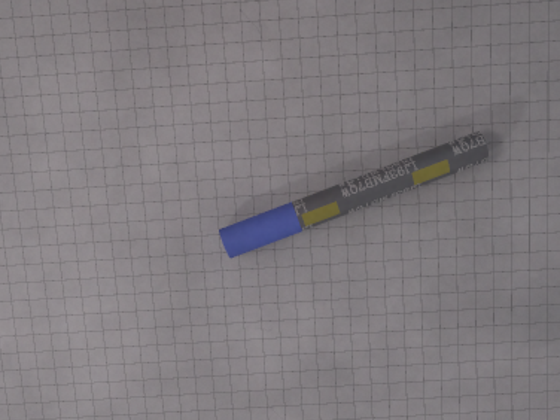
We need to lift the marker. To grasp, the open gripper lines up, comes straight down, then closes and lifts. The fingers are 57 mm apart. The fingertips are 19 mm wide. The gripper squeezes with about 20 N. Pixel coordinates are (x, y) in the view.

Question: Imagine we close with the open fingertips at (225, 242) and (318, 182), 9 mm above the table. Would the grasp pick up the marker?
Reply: No.
